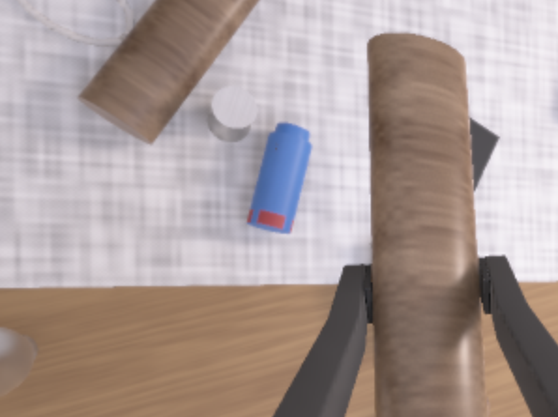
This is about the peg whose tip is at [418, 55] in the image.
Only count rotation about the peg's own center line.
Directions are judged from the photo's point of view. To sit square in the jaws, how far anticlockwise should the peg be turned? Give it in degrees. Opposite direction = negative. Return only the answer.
+30
